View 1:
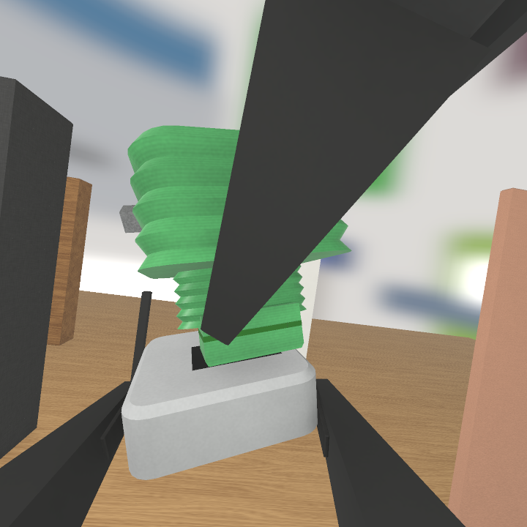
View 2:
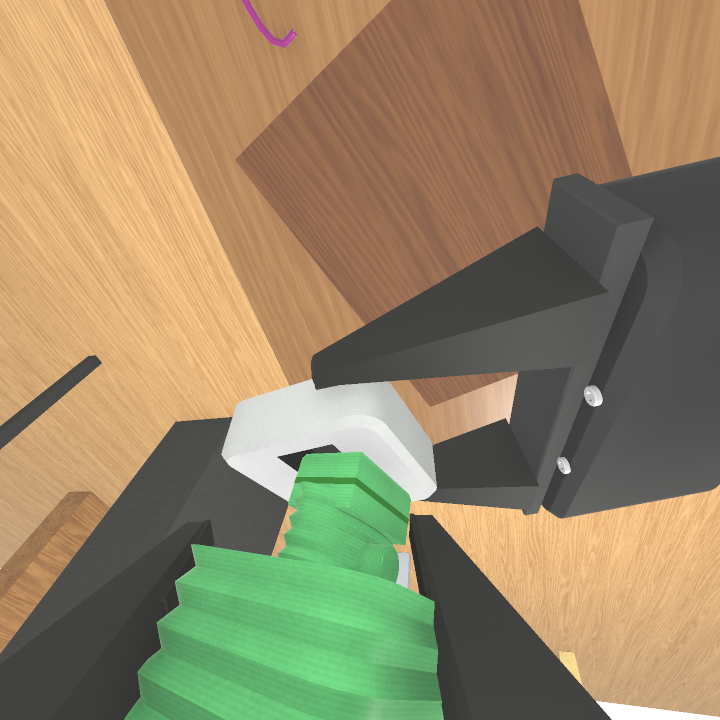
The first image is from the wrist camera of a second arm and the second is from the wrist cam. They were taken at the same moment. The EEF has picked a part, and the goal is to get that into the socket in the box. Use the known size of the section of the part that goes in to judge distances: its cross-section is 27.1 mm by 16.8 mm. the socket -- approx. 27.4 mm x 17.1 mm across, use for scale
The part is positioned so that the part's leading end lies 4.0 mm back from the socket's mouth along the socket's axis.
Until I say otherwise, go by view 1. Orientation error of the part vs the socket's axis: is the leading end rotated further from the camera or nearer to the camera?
Nearer
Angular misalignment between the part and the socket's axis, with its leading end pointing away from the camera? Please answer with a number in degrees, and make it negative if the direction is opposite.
-11
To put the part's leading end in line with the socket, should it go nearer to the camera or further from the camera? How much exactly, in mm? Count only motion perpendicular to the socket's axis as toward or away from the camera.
Further, 10.4 mm
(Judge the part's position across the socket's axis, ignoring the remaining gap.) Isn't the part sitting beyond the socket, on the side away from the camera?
No
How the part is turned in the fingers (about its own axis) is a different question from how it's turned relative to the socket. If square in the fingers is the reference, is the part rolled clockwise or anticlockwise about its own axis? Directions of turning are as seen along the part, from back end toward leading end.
Anticlockwise
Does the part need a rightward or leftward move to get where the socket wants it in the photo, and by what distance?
Leftward, 4.9 mm
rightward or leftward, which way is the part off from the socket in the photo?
rightward
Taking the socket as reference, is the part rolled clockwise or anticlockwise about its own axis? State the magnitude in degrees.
Anticlockwise, 3 degrees
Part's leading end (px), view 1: (250, 350)
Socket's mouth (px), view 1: (234, 350)
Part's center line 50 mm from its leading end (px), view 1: (232, 185)
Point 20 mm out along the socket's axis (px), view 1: (229, 291)
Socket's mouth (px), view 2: (330, 472)
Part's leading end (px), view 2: (360, 474)
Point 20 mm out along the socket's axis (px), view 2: (323, 550)
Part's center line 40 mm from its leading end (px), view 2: (317, 676)
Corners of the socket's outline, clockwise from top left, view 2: (276, 456), (332, 444), (378, 486), (329, 494)
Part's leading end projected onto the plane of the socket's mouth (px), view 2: (360, 460)
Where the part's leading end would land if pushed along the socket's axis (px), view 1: (251, 363)
